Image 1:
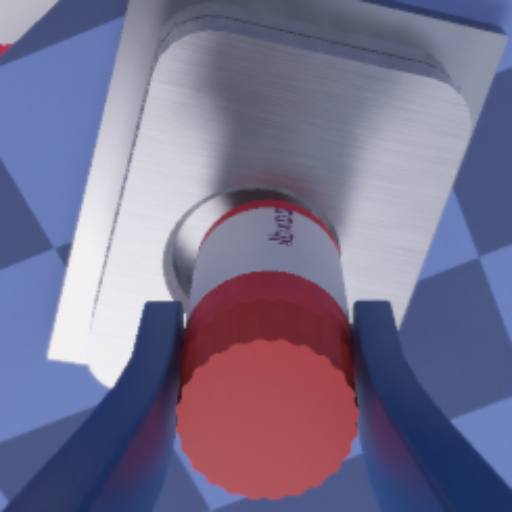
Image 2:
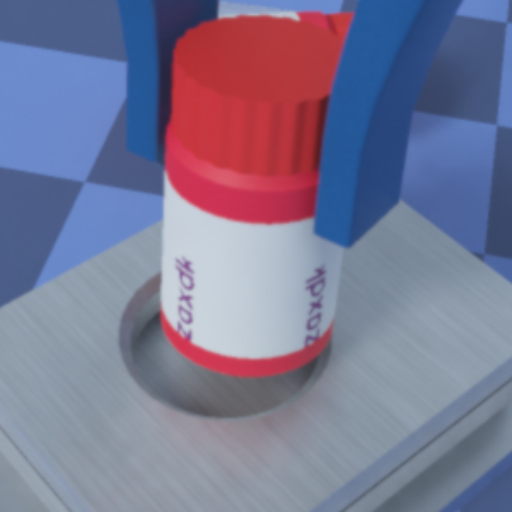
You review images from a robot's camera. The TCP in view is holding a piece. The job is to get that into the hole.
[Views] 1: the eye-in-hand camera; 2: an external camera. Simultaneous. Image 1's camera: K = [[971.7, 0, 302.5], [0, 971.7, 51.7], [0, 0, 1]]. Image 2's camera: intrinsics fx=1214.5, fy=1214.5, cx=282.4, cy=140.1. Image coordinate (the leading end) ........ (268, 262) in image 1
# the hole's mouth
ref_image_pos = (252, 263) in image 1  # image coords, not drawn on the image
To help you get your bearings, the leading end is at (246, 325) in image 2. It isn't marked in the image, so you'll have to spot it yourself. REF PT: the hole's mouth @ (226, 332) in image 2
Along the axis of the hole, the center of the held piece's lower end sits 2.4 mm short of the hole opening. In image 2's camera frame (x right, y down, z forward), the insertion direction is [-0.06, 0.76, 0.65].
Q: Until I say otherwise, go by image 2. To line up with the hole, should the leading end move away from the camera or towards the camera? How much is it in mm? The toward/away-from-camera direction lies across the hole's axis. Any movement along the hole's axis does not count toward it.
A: 0.4 mm away
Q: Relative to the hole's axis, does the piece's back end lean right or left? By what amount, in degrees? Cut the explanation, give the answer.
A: 0.9 degrees right
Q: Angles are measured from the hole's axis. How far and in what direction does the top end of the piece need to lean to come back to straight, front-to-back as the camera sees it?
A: 8.6° toward the camera
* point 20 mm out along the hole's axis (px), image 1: (257, 325)
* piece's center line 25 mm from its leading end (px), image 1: (267, 328)
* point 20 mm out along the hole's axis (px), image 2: (229, 250)
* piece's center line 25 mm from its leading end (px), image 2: (256, 204)
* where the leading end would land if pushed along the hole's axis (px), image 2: (246, 335)
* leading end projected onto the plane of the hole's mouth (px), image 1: (267, 256)
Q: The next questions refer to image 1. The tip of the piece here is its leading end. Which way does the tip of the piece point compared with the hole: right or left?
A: Right
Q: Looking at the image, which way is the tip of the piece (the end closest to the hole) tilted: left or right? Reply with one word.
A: right
